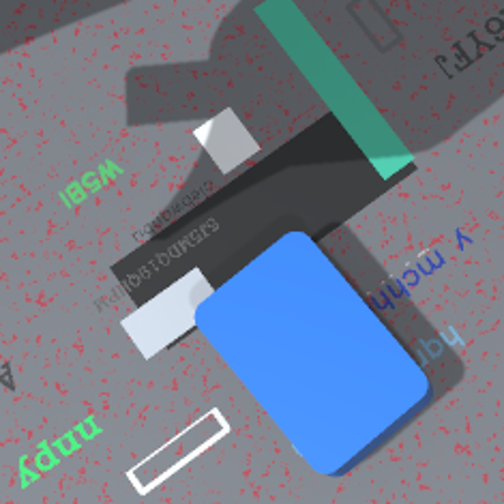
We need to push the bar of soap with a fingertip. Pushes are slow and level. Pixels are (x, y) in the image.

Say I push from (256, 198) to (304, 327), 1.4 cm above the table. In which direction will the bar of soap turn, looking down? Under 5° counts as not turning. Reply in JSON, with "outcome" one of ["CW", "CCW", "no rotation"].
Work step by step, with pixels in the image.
In the image, it goes mostly down.
The center of mass is at (316, 354).
The push's line passes through the center of mass.
Pushing down, through the center of mass, slides it with almost no turn.
Answer: {"outcome": "no rotation"}
